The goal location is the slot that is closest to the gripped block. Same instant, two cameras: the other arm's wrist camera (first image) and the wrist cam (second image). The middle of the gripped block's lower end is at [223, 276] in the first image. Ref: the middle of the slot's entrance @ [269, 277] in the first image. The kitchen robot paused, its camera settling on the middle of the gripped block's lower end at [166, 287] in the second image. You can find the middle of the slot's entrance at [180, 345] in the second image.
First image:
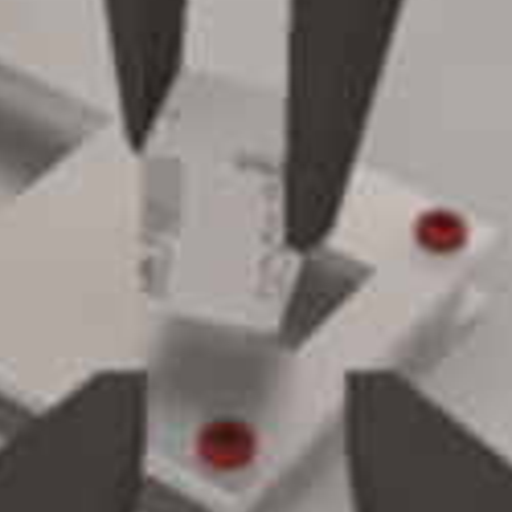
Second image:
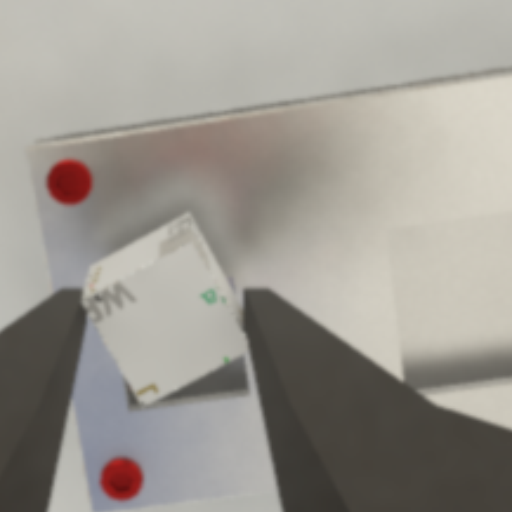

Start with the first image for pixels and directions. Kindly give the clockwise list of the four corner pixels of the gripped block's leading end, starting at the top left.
[174, 221], [306, 246], [275, 334], [138, 306]
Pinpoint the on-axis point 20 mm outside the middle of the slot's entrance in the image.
[286, 138]
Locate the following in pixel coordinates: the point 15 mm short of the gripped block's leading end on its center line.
[230, 166]
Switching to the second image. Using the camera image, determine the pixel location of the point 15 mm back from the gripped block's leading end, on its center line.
[167, 313]
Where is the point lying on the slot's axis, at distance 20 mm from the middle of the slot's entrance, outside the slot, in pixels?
[175, 387]
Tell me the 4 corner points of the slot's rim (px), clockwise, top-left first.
[108, 294], [233, 276], [250, 395], [128, 412]
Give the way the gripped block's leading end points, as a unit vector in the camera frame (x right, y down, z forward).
[0.00, -0.24, 0.97]
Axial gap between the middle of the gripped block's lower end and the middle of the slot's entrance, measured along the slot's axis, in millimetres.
7 mm
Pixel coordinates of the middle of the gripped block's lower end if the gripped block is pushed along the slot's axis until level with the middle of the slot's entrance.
[168, 275]
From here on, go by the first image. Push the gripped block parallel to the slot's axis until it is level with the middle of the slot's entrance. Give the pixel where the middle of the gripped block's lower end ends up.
[219, 326]
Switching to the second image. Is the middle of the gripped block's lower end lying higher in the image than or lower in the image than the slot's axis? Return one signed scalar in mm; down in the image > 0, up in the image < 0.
-10
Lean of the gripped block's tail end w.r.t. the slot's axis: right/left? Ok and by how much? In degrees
2° right
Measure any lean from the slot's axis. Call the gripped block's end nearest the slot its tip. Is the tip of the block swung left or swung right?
It's swung left.
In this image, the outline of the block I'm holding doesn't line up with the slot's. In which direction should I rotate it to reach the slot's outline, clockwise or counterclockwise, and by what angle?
Clockwise, 20°.
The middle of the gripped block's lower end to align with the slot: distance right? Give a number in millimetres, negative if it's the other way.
2
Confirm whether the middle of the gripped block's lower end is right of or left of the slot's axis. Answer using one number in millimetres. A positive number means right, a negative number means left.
-2
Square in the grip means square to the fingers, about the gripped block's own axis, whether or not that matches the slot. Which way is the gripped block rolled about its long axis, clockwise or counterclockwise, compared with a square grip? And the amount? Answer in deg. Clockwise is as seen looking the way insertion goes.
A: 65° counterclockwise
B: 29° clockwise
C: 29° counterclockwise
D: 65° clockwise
C
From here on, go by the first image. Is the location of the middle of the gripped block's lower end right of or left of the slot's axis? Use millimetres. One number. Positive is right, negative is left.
-5
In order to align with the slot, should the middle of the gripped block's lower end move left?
No
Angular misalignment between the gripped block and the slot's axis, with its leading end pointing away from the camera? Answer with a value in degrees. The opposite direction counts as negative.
-1
